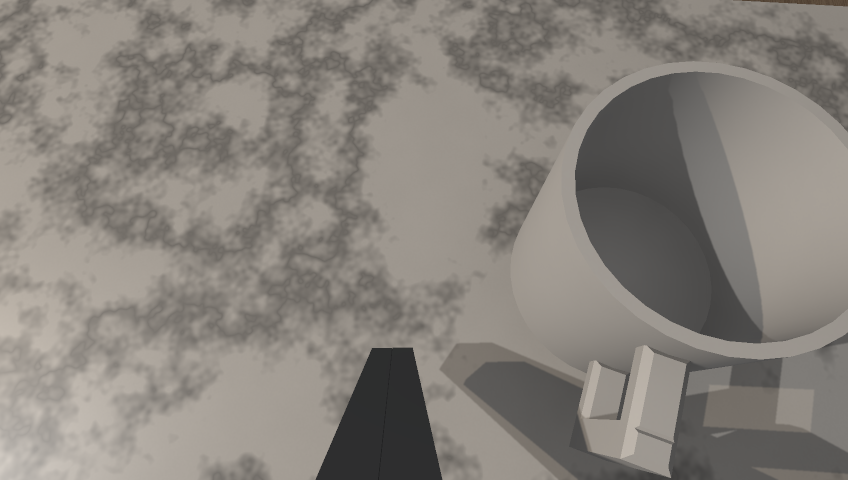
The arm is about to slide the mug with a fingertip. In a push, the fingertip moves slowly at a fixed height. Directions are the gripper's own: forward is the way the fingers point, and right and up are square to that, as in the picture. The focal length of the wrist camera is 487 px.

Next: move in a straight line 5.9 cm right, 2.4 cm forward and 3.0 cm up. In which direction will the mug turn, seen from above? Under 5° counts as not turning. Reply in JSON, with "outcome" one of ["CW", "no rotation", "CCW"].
{"outcome": "CW"}

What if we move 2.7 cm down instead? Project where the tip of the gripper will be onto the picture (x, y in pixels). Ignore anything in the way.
[396, 426]

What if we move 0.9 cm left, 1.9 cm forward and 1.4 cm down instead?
[373, 363]

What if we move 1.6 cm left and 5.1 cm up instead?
[332, 211]

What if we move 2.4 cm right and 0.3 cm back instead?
[465, 363]
